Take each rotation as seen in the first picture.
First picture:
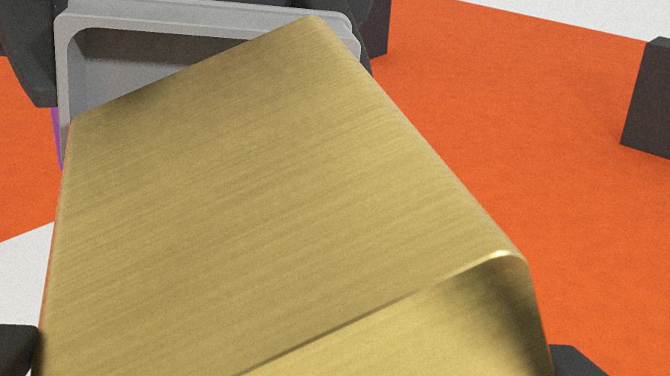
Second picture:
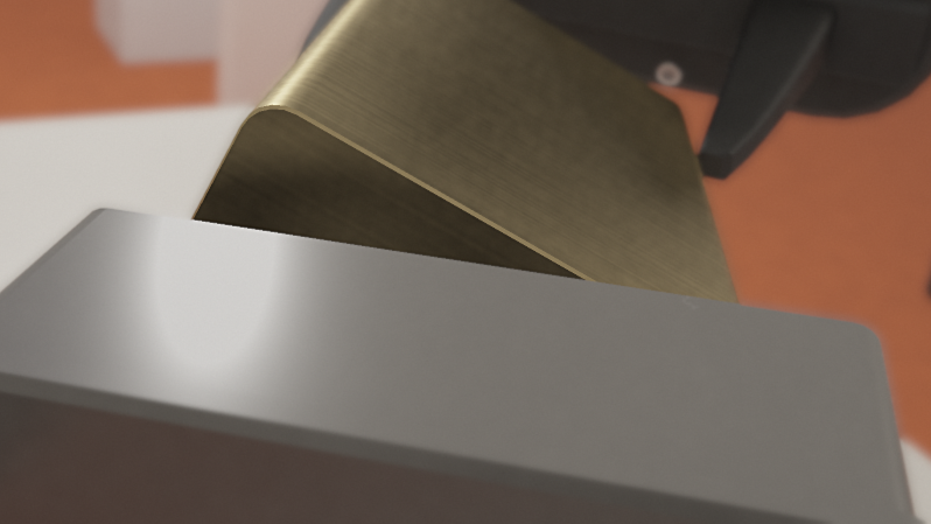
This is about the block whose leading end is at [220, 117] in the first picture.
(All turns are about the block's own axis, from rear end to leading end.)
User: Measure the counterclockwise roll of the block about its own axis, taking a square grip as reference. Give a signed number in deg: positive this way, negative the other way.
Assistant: +23.9
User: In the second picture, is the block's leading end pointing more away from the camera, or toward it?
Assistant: toward
